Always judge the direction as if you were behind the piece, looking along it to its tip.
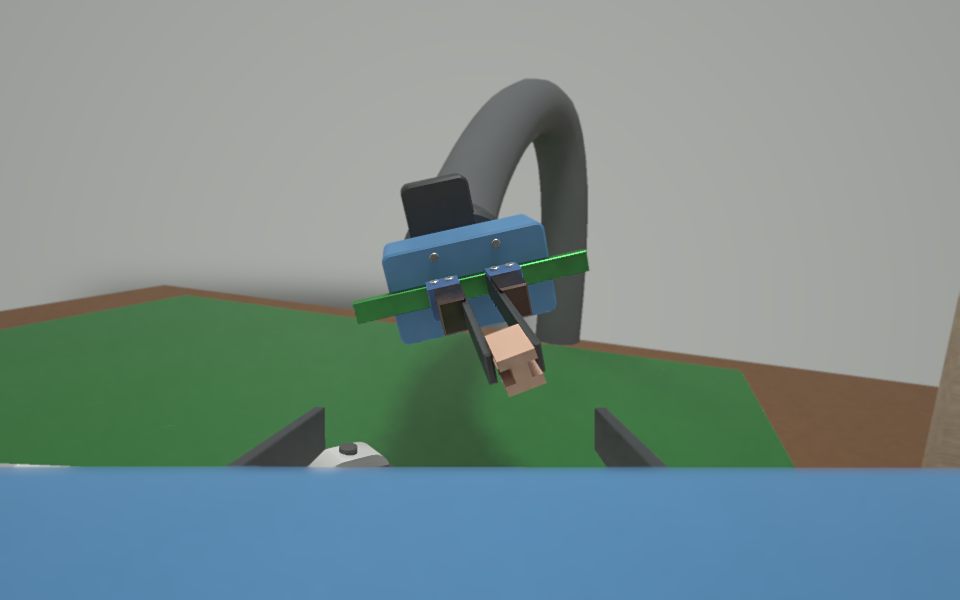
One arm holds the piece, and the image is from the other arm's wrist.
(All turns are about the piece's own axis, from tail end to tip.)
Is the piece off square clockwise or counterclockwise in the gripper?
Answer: clockwise
